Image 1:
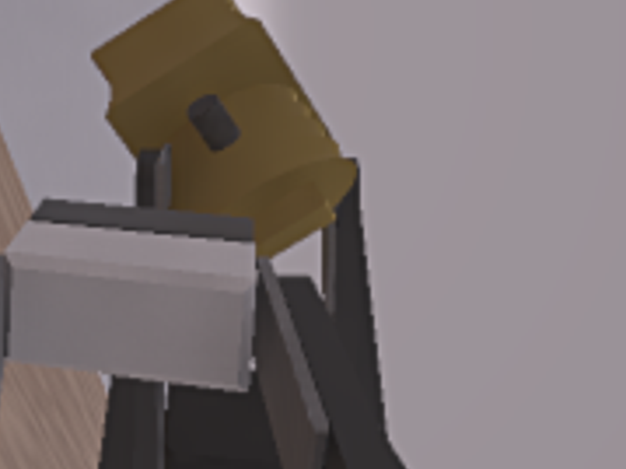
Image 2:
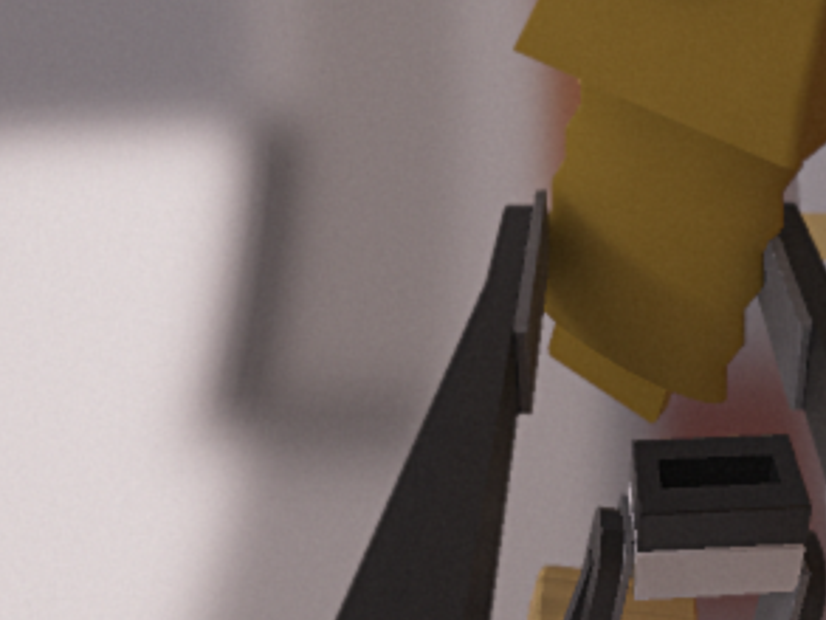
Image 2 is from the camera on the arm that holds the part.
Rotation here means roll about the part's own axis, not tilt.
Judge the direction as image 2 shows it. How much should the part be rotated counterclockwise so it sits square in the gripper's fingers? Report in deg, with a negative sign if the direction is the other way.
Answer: 30.6
